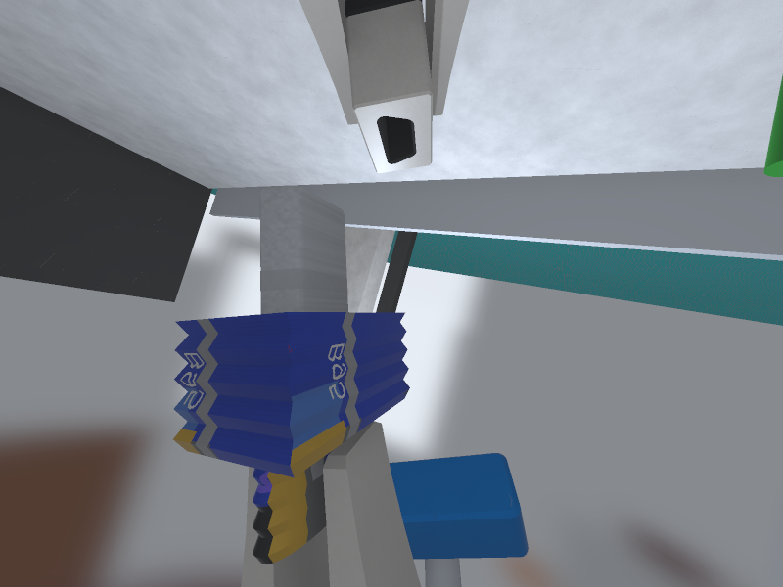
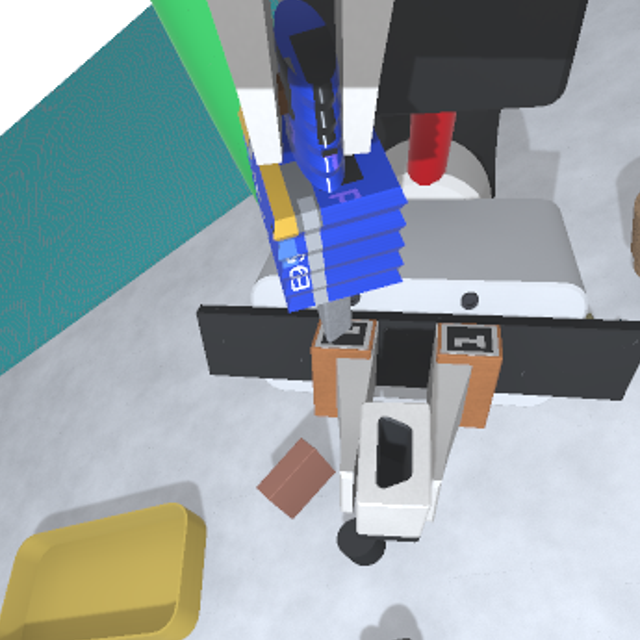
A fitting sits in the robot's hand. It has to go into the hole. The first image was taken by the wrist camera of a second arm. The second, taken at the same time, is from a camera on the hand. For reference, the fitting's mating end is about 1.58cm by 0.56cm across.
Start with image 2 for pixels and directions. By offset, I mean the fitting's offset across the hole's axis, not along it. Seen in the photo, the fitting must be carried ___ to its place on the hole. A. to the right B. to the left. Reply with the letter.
A

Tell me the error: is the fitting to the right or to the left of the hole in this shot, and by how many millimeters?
To the left, 13.6 millimeters

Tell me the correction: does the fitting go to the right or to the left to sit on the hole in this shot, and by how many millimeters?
To the right, 13.6 millimeters

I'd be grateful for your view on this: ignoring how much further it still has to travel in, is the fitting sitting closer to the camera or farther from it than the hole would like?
farther

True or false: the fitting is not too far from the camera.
False

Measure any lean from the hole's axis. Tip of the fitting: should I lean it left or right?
Left.

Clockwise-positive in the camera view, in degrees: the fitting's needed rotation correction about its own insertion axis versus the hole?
18°

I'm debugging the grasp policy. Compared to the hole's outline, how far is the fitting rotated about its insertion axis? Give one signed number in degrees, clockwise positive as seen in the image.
-18°

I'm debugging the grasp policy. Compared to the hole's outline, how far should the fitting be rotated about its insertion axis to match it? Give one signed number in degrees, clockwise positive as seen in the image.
18°
